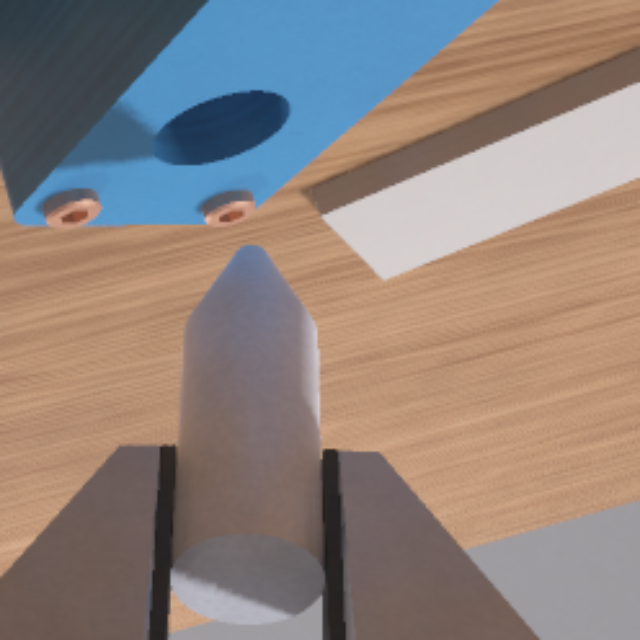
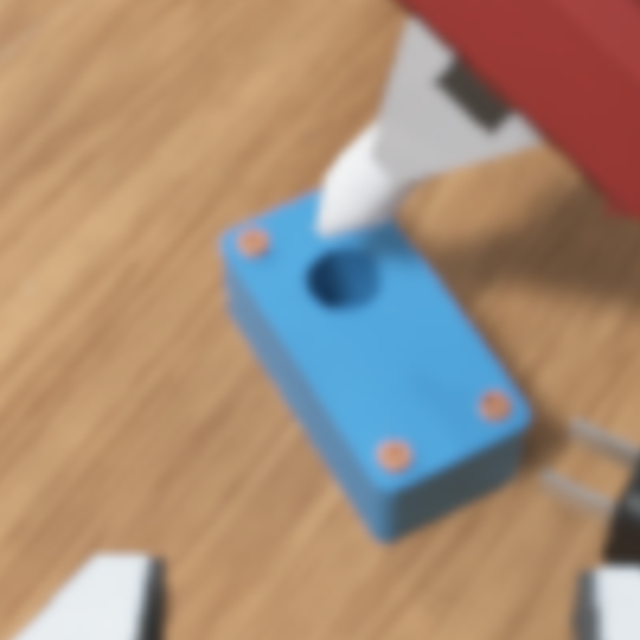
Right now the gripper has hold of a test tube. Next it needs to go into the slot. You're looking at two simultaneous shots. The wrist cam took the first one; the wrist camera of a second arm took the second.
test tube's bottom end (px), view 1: (251, 256)
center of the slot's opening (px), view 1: (221, 129)
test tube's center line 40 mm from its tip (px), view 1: (247, 572)
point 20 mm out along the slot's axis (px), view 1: (279, 306)
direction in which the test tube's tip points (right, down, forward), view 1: [0.03, -0.74, 0.67]
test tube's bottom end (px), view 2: (325, 229)
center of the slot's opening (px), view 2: (343, 279)
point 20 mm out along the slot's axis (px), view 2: (344, 216)
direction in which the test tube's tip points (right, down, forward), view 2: [-0.52, 0.43, 0.74]
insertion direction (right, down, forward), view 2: [0.01, 0.46, 0.89]
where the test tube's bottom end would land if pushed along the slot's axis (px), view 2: (325, 269)
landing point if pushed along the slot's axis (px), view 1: (216, 148)
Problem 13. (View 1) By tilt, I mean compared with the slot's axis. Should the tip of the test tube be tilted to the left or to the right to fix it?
The tip should be tilted to the left.
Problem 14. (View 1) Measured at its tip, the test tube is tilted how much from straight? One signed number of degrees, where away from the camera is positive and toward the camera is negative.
+30°
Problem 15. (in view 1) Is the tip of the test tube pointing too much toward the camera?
No
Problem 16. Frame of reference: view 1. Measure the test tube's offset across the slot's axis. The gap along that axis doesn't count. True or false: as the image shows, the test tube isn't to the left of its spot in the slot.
False
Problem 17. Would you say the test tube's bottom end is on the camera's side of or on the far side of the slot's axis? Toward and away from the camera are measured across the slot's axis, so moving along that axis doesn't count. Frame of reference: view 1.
far side
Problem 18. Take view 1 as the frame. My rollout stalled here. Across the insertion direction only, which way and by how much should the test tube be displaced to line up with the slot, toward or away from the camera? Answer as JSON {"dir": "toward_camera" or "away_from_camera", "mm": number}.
{"dir": "toward_camera", "mm": 4.0}
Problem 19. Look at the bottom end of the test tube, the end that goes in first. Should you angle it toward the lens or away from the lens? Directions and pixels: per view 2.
away
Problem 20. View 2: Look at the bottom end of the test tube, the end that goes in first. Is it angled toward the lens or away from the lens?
toward
